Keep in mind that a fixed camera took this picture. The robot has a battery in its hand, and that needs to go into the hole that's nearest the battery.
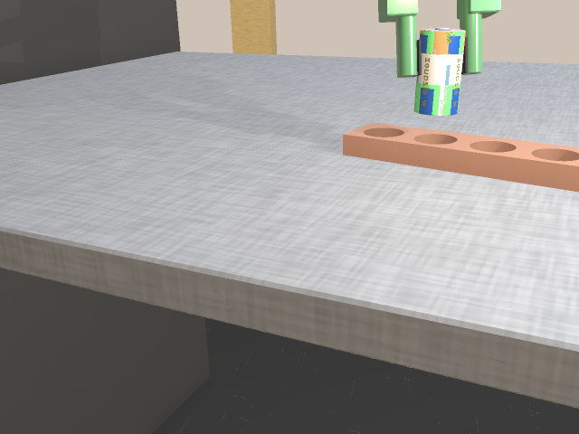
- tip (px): (435, 112)
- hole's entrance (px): (435, 139)
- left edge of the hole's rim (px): (413, 138)
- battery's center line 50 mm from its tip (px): (441, 45)
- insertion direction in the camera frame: [0.02, 0.93, 0.37]
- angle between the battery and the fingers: 13°
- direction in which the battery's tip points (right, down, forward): [-0.01, 0.93, 0.36]
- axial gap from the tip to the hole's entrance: 22.0 mm
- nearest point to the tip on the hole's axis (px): (437, 111)
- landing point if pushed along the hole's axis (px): (433, 139)

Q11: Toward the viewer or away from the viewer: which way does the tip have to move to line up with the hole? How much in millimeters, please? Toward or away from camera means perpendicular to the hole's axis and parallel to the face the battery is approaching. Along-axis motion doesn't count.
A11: Can't tell exactly from this view: probably between 3.0 mm toward and 11.0 mm away. I'd look again from closer, or from another side.

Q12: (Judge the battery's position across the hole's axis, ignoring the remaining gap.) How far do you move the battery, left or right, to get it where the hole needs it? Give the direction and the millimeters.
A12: 1.2 mm right

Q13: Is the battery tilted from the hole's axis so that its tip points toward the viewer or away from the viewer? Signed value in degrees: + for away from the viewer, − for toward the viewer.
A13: -1

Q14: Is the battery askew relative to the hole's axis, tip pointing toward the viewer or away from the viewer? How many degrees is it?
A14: toward, 1°
